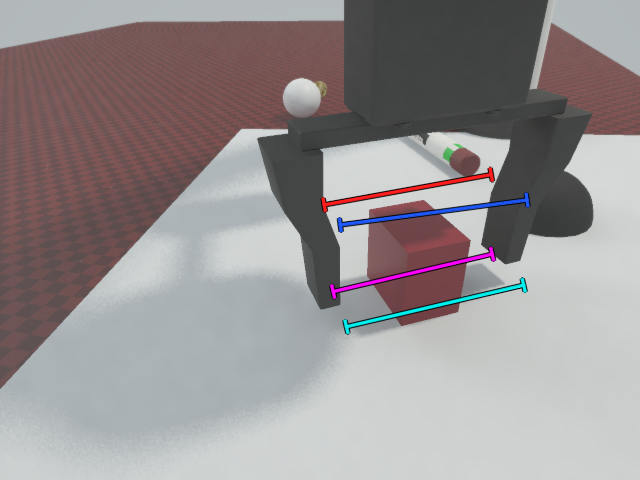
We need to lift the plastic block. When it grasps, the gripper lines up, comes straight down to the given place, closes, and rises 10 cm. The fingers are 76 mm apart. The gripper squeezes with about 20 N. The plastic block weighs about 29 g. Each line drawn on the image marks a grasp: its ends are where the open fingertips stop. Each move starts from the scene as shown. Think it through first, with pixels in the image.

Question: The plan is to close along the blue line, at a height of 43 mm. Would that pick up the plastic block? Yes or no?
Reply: Open fingertips: [340, 224] and [527, 200]
Way in: clear.
Between the pads: nothing. They close 8 mm short of it.
Answer: No

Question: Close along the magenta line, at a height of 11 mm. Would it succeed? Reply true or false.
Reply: Open fingertips: [333, 291] and [492, 254]
Way in: clear.
The fingers overlap it by 24 mm from their tips.
Width at the pads: 25 mm
Once gripped, the pads press on it head-on.
Weight: about 29 g
Center of mass: [413, 260], 1 mm horizontally from the middle of where it's gripped
The pads can hold that.
Answer: true

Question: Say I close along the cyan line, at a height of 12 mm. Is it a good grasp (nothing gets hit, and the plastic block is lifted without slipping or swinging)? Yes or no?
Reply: Open fingertips: [346, 326] and [523, 285]
Way in: clear.
The fingers overlap it by 23 mm from their tips.
Width at the pads: 25 mm
Once gripped, the pads press on it head-on.
Weight: about 29 g
Center of mass: [413, 260], 17 mm horizontally from the middle of where it's gripped
The pads can hold that.
Answer: Yes
